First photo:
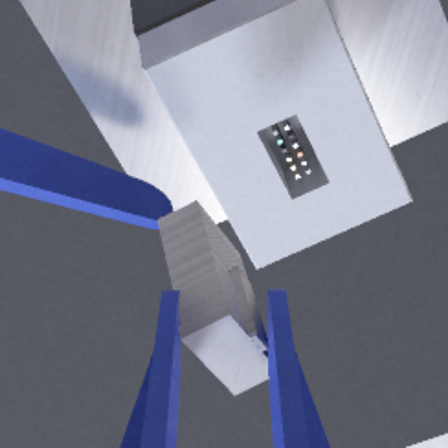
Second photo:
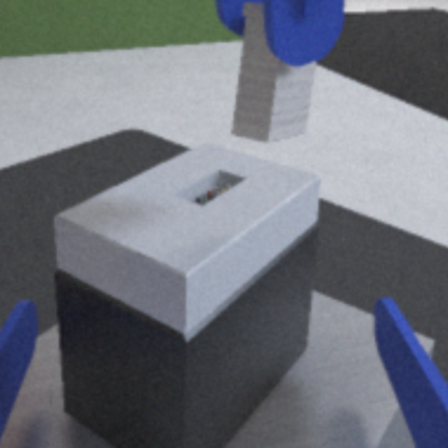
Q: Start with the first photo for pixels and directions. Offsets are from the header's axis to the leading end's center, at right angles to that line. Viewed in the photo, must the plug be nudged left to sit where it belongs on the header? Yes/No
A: No
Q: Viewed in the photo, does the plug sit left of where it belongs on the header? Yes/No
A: Yes
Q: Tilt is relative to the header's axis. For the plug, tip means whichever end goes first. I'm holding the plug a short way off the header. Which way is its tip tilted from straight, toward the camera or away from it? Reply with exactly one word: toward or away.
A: toward
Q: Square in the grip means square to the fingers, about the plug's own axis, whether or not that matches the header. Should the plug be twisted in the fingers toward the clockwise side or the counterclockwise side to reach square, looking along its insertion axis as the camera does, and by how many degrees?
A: the clockwise side, 25.2 degrees
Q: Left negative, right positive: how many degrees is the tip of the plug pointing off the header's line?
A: -3.4°
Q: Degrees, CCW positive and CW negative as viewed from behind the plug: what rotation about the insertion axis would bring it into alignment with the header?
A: -3.4°
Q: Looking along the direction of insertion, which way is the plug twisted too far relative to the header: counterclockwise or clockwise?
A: counterclockwise
